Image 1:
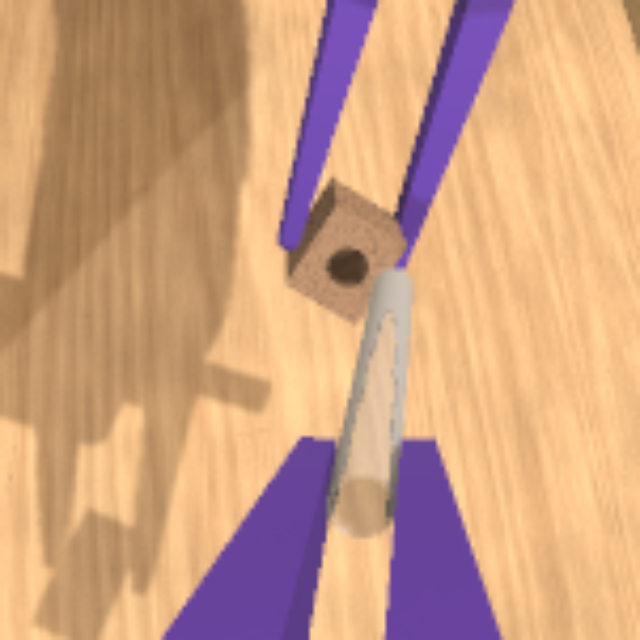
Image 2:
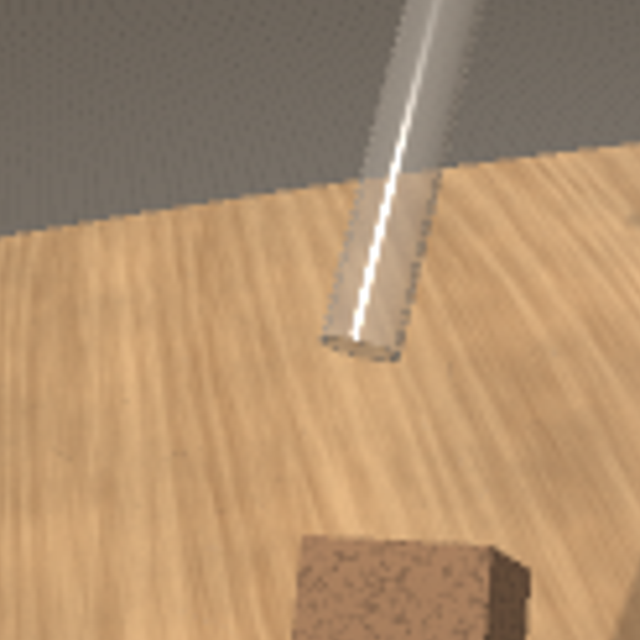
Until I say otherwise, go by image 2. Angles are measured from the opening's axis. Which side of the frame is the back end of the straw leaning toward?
Right
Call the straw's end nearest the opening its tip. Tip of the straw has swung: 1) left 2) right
1
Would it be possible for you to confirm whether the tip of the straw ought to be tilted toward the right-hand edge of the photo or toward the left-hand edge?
It ought to be tilted toward the right-hand edge.
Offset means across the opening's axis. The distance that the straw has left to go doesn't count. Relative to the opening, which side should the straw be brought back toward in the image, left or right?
Right
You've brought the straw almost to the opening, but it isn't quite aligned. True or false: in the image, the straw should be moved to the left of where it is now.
False
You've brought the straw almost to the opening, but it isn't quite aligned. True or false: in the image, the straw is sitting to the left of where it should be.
True
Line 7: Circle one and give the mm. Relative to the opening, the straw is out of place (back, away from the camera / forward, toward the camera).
Forward, toward the camera, 4 mm
